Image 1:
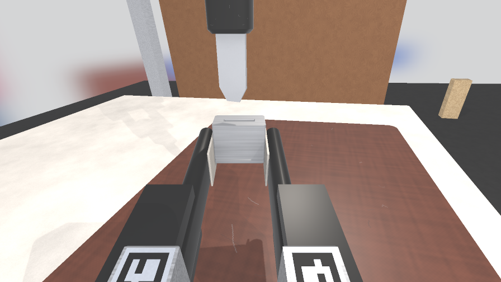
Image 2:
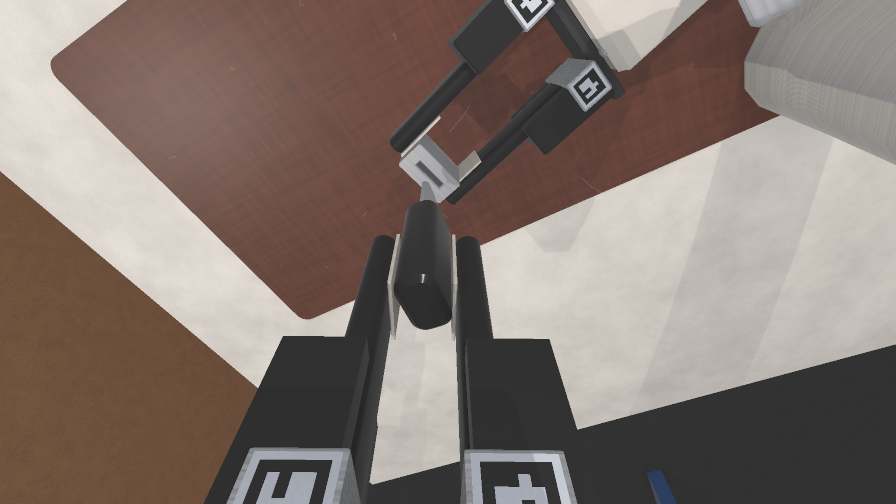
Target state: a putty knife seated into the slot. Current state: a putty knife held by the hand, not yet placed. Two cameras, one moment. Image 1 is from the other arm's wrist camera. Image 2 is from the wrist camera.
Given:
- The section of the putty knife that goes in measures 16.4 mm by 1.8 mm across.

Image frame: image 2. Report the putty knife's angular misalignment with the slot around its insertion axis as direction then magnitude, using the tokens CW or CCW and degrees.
CW 21.3
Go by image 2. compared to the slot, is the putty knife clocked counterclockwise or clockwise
clockwise
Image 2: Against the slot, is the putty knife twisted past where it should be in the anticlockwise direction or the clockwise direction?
clockwise
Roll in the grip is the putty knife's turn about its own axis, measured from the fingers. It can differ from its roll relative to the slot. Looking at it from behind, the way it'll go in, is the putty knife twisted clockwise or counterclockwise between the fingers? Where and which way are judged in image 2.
counterclockwise
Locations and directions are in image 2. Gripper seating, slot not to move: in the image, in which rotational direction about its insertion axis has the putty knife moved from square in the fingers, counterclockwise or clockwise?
Counterclockwise
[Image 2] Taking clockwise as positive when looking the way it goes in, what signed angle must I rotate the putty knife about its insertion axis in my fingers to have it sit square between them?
23.1°
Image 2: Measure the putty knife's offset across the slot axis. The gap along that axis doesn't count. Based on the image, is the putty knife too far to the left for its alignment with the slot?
No
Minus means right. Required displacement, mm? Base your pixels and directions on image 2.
1.4 mm
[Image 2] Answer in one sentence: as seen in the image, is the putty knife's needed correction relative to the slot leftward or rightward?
Its needed correction is leftward.
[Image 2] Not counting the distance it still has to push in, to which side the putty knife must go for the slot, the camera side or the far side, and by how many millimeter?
To the camera side, 3.3 mm.
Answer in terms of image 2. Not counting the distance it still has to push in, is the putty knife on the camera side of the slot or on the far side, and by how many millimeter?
On the far side, 3.3 mm.
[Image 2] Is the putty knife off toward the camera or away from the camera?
away from the camera
